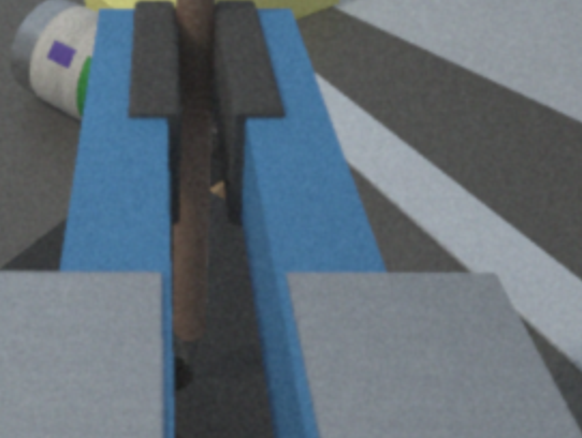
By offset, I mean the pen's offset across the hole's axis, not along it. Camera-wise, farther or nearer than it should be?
Nearer

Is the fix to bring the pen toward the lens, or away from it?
Away from the lens, 1.1 mm.

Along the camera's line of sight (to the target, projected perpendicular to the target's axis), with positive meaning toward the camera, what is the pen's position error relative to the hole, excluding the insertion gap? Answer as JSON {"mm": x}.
{"mm": 1.1}

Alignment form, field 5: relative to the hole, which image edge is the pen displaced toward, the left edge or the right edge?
Right edge

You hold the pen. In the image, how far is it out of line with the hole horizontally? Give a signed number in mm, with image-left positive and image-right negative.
-3.1 mm
